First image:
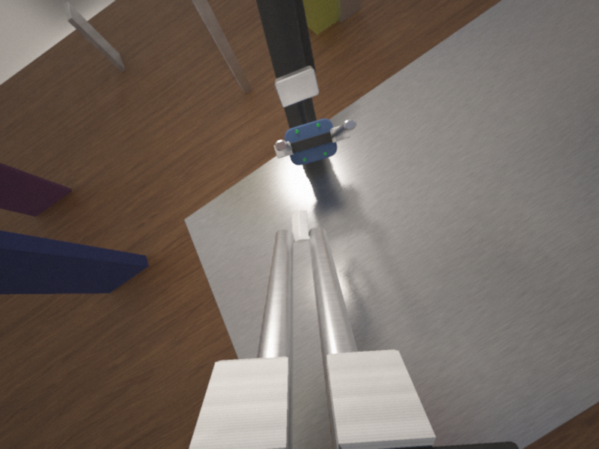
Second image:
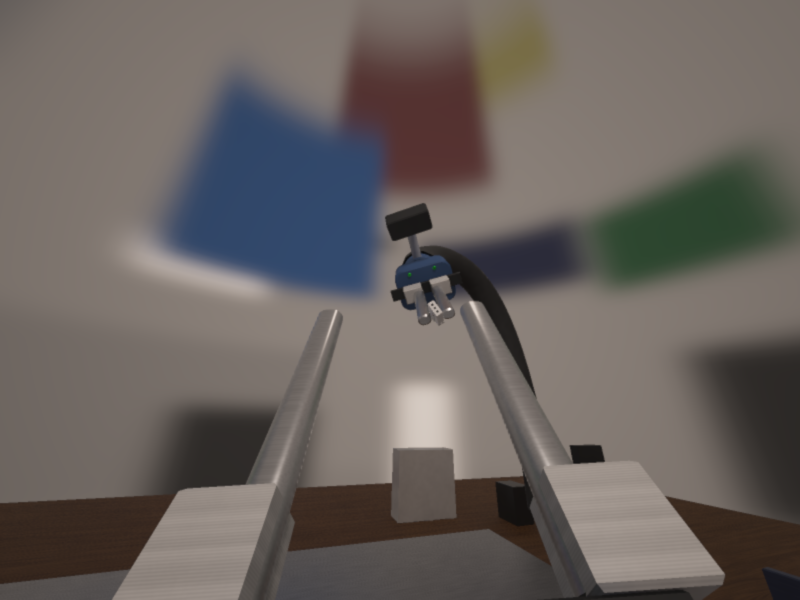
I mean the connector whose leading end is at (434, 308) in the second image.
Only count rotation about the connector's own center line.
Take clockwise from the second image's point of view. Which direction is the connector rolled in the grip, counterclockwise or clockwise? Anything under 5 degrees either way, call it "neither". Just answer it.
Counterclockwise
